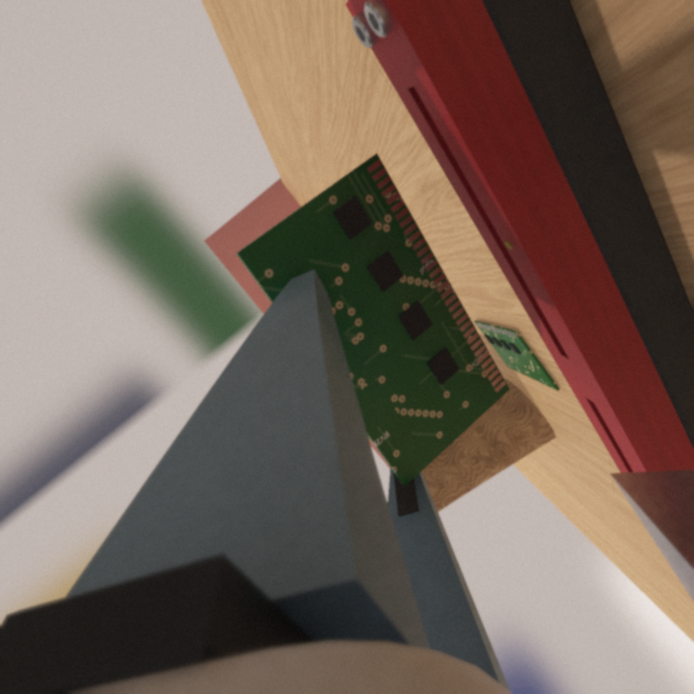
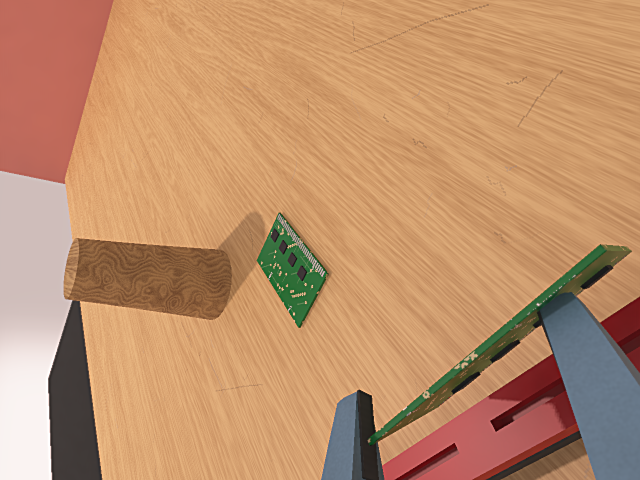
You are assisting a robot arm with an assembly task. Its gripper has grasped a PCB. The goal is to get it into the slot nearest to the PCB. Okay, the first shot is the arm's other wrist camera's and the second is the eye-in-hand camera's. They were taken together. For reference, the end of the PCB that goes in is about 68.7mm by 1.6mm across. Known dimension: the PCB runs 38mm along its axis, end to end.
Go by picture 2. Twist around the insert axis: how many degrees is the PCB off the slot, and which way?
4°, counterclockwise
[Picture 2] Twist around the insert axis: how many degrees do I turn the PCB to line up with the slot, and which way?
4°, clockwise
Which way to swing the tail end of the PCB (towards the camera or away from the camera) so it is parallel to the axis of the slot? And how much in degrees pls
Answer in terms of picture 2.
Away, 13 degrees
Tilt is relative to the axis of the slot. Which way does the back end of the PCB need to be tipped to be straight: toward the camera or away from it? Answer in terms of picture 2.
The back end needs to be tipped away from the camera.
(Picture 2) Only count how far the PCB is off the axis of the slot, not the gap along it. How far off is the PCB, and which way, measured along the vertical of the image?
7 mm toward the top
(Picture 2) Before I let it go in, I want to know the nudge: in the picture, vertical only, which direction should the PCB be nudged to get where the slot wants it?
Down
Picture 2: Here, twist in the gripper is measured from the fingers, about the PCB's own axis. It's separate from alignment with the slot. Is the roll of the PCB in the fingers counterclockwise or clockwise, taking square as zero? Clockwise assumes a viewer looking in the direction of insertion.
Counterclockwise
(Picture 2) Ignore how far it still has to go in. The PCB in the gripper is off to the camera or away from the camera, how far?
Away from the camera, 13 mm.
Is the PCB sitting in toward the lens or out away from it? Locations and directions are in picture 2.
out
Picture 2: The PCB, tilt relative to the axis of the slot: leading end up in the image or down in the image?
Up
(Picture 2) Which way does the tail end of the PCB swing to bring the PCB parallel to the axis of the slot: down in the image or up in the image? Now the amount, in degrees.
Up, 10 degrees
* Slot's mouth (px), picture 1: (498,240)
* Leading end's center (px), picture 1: (448,282)
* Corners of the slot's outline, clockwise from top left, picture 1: (407,88), (413,86), (569,359), (560,354)
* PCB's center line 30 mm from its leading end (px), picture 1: (355,358)
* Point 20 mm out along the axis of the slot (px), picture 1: (423,299)
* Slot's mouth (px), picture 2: (591,366)
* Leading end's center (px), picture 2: (522,335)
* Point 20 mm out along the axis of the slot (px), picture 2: (553,366)
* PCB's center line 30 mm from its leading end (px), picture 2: (481,354)
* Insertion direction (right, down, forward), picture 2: [0.79, 0.16, 0.59]
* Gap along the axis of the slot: 11 mm
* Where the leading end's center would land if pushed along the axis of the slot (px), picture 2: (542,337)
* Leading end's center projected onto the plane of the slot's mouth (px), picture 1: (483,254)
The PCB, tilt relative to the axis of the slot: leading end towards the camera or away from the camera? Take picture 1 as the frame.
Away
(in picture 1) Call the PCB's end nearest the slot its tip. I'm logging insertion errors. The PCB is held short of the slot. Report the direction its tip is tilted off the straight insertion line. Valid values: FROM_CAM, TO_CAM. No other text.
FROM_CAM
